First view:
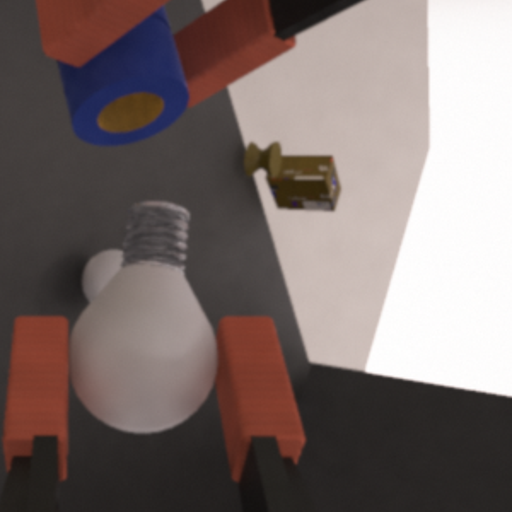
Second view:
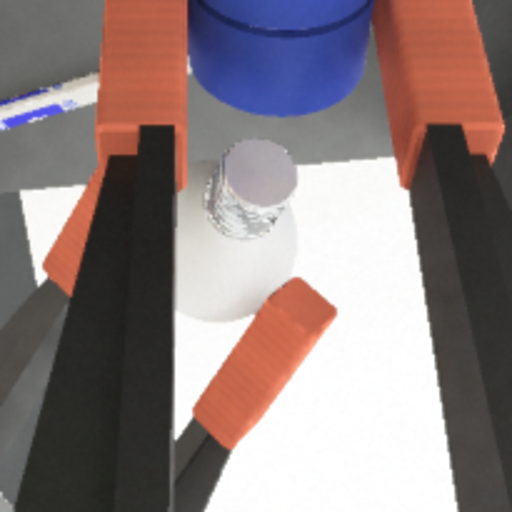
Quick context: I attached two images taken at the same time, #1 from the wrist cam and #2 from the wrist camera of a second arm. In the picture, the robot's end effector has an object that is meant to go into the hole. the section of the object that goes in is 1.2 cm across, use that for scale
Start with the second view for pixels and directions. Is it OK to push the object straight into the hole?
Not yet. Tilt the object's rear end 13.7 degrees right and 14.9 degrees toward the camera, pivoting on its leading end. Move the object 1.0 mm right and 1.5 mm away from the camera. Then push it straight in.
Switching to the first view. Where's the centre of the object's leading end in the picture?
[158, 212]
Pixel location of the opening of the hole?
[130, 113]
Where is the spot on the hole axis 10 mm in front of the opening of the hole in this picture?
[142, 158]
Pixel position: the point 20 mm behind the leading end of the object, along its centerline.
[146, 316]
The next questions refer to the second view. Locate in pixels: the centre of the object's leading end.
[261, 171]
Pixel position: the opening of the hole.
[276, 52]
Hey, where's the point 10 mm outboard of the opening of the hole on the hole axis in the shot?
[272, 105]
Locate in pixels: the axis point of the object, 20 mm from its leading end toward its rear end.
[228, 222]
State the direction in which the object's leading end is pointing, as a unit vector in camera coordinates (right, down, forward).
[0.22, -0.54, -0.81]
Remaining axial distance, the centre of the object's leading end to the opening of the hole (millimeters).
22.3 mm
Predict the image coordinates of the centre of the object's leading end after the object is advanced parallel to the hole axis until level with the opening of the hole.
[267, 59]
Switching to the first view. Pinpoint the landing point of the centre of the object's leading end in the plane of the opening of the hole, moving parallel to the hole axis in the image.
[131, 108]
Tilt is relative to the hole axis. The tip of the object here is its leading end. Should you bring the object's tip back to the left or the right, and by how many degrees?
The left, 20.1°
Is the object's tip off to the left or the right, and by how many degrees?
The right, 20.1°
